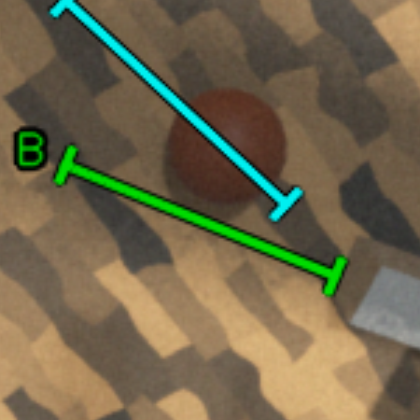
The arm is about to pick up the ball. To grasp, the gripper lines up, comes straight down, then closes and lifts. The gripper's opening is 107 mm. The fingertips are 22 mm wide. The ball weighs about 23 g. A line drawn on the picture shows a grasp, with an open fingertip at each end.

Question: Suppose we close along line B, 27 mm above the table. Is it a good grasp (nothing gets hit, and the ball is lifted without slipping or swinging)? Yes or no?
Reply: No
